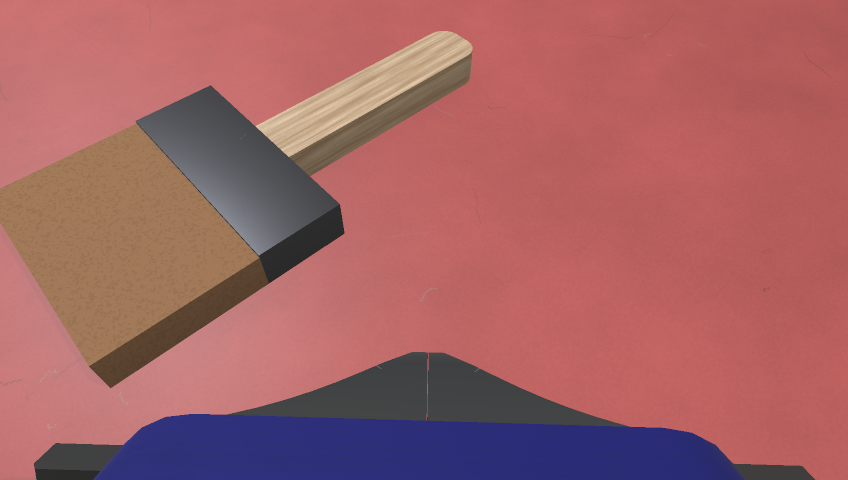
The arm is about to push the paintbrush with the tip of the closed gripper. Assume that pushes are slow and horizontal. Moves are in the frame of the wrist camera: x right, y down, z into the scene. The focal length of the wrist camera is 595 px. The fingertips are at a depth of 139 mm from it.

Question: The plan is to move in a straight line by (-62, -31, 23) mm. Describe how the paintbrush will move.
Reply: It slides, and turns clockwise by about 15° (seen from above).

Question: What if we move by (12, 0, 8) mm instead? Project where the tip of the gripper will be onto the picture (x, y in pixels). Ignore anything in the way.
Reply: (474, 354)
